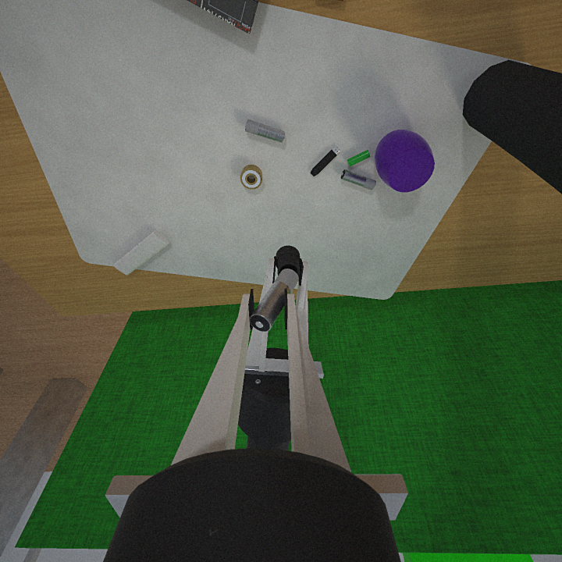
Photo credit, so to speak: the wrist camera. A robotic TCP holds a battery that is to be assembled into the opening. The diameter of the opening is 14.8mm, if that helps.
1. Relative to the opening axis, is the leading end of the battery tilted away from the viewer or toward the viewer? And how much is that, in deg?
Toward, 4°

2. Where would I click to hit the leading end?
[289, 276]

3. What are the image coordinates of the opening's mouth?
[288, 272]

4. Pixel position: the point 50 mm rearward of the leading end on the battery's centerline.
[259, 323]

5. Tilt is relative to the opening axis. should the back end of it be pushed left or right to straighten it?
right

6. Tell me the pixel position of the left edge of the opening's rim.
[279, 273]

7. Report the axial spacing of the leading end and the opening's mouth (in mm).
15.1 mm

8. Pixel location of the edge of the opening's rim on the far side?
[289, 280]

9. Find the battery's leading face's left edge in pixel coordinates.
[280, 275]

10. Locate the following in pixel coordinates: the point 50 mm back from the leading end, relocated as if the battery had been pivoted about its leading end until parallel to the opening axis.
[292, 322]

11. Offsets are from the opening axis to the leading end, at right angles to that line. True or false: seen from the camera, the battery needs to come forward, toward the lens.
False

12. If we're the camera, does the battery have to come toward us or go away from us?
away from us

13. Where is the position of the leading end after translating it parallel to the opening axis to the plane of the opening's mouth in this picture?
[289, 266]

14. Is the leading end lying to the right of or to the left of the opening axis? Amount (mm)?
Right, 0.5 mm

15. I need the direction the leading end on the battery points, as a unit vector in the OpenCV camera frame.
[0.38, -0.57, 0.73]
